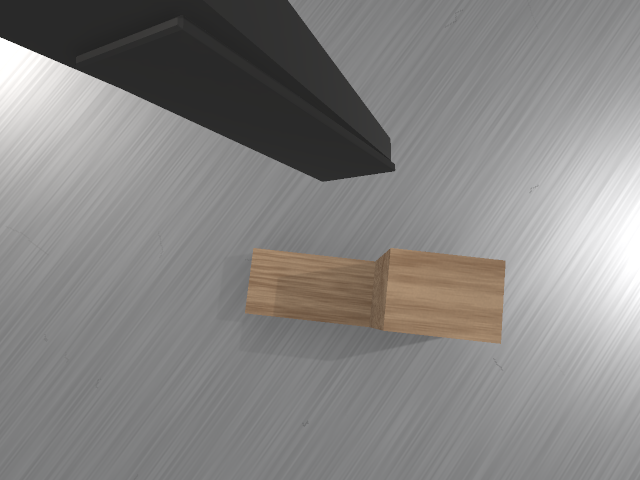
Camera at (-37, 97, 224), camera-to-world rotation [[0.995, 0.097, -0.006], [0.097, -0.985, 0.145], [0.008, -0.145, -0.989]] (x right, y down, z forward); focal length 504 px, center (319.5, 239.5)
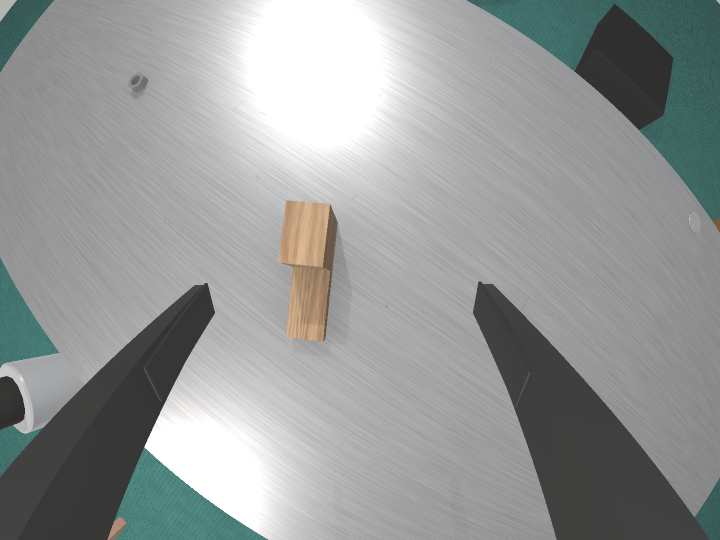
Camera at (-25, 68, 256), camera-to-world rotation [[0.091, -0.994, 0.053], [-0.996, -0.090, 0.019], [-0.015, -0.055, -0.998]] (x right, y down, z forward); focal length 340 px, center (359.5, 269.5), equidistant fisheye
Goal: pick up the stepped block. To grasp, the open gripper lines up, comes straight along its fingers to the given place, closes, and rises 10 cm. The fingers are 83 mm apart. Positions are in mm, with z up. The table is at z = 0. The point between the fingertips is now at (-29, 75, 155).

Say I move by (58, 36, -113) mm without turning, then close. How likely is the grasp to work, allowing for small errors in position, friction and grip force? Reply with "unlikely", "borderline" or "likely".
likely

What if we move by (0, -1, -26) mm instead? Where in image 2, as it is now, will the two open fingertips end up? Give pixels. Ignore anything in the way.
(241, 296) and (456, 296)

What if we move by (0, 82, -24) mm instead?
(90, 276) and (242, 276)

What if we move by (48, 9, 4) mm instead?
(202, 149) and (456, 141)

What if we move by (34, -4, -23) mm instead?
(255, 210) and (469, 209)

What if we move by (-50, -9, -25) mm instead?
(253, 420) and (459, 420)

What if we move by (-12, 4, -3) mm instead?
(201, 331) and (455, 333)

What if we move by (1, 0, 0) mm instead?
(212, 294) and (475, 293)

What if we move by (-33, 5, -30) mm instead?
(227, 372) and (431, 376)
